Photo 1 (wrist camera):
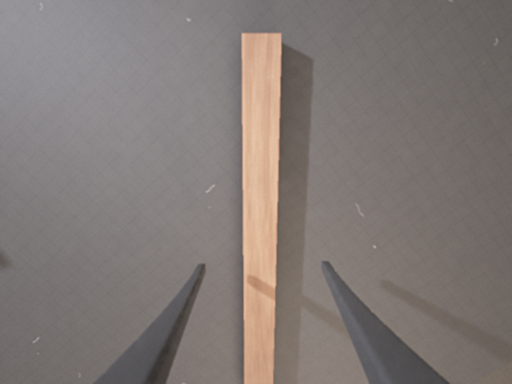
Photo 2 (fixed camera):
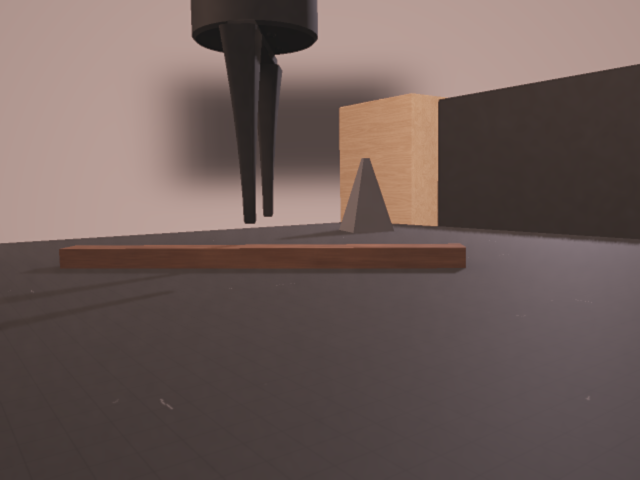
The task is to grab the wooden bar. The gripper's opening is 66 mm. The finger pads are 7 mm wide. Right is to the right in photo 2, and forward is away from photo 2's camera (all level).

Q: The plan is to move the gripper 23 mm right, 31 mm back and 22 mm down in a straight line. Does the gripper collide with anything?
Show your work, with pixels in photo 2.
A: Path of the gripper's tip: (260, 220) to (295, 260)
Height above the table: 29 mm to 7 mm
After 34 mm, a finger hits the wooden bar at (288, 244).
Answer: Yes
